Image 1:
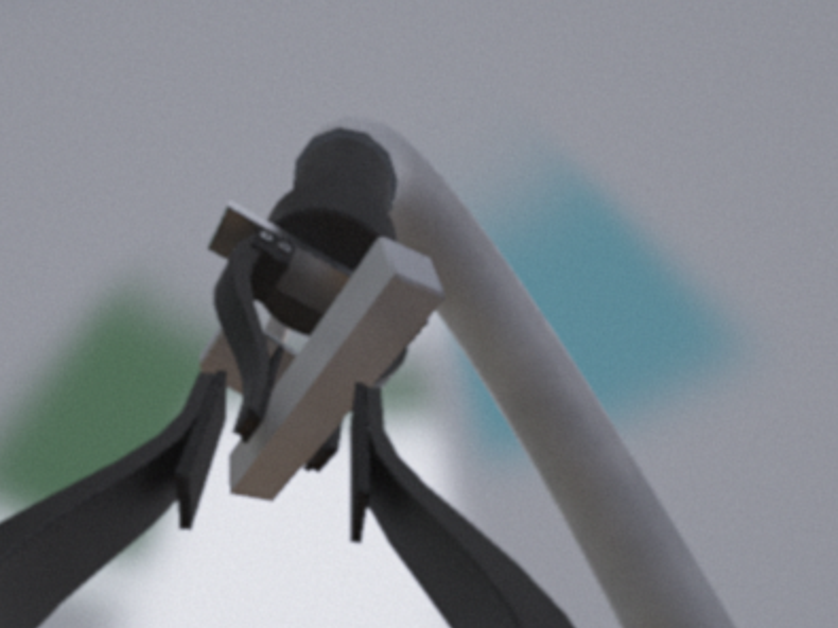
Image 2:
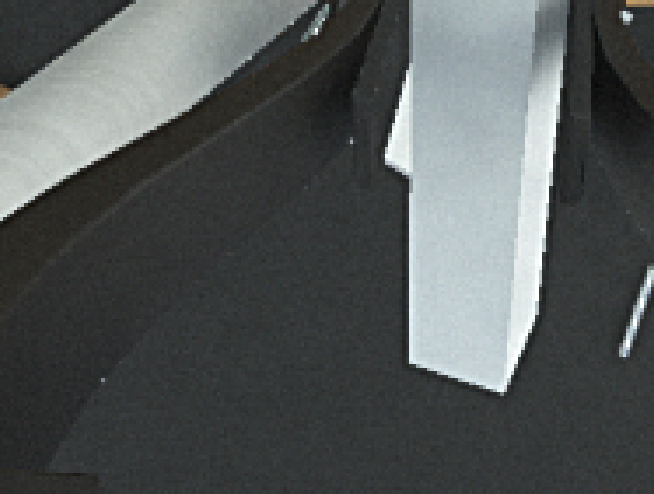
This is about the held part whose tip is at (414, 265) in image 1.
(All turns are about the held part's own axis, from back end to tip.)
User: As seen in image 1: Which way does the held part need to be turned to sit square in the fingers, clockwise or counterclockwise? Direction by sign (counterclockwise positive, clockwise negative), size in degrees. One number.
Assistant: -16

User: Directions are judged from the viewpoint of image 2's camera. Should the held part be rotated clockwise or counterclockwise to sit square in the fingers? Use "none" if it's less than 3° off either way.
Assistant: Counterclockwise

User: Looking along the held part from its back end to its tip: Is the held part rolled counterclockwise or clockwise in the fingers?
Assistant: Clockwise
